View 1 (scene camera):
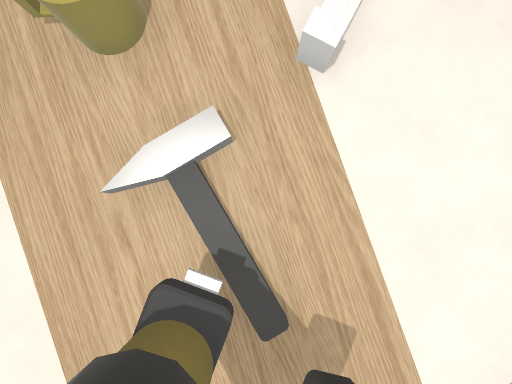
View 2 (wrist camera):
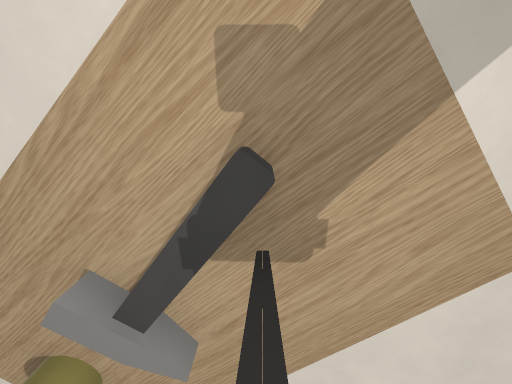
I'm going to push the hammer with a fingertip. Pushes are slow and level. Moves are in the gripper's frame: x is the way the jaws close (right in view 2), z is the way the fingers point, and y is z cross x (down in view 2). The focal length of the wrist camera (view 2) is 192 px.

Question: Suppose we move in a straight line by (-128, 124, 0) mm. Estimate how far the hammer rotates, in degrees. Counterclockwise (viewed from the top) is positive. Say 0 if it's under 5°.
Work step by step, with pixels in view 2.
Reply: The push goes from (262, 253) to (133, 355).
In view 2, it goes mostly left.
The center of mass is at (126, 318). Projected to the push's height, it's at (131, 312).
The push's line passes below the center of mass.
Pushing left, below the center of mass, turns it clockwise.
Answer: -48

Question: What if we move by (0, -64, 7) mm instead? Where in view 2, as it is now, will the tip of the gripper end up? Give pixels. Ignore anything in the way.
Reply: (263, 167)

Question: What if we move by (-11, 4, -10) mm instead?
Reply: (246, 267)
